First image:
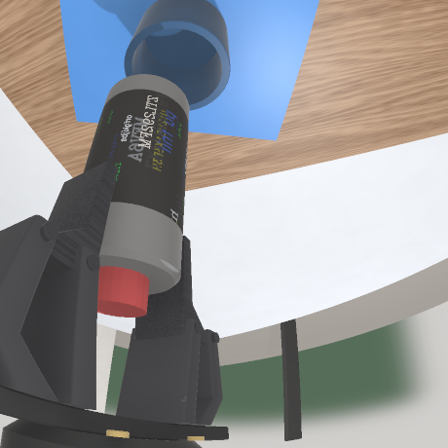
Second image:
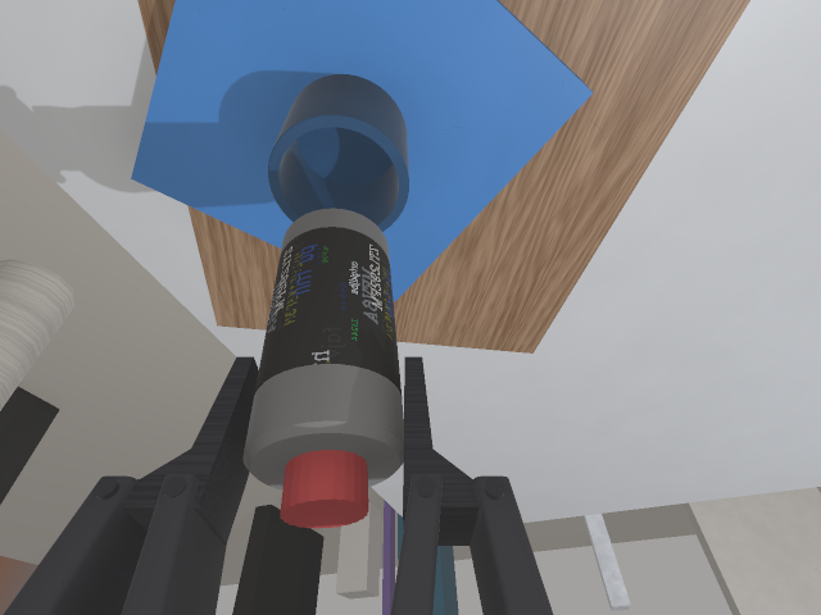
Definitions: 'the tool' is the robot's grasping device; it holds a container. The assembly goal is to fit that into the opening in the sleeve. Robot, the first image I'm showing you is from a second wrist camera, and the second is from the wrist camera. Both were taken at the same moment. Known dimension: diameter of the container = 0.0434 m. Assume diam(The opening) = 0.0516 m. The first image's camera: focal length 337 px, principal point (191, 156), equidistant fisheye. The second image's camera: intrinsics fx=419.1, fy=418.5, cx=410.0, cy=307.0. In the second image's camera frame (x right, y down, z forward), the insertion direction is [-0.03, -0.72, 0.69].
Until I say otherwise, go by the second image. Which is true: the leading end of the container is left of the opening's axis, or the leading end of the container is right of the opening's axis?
Right

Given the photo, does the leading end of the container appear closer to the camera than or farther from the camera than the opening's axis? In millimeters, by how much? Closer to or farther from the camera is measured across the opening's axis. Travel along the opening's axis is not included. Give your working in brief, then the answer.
The second image: leading end at (336, 249), opening at (339, 186)
The first image: leading end at (147, 105), opening at (176, 69)
Let g be the gap along the axis, d the offset away from the second image's camera, and s the offset to the right in the second image
s ≈ 3.0 mm
In the second image it looks 25.5 mm out along the axis: 0.51 g + 0.86 d - 0.01 s = 25.5
In the first image it looks -11.5 mm across the axis (right is positive): -0.9 d + 0.43 s = -11.5
Solving: g = 26.1 mm, d = 14.2 mm
=> Farther, 14.2 mm

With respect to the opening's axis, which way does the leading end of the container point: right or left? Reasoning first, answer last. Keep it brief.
Leading end at (336, 249)
50 mm back along its center line: (332, 343)
If it were straight, that would be at (322, 343)
The difference has a component of 10.4 px right
At about 3.02 px/mm, that's 10.4 / 3.02 = 3.4 mm
Its back end leans asin(3.4 / 50) = 4° that way, so its leading end points left
=> Left

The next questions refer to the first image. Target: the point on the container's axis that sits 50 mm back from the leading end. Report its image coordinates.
(133, 183)

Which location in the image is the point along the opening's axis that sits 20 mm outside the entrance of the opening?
(173, 89)

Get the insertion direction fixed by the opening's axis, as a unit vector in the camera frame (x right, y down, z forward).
[0.05, -0.71, 0.70]

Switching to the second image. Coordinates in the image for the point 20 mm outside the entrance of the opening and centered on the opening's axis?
(335, 212)

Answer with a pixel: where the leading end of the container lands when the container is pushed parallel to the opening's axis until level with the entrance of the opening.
(342, 214)

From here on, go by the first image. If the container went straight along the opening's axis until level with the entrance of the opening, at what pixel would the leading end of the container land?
(154, 79)
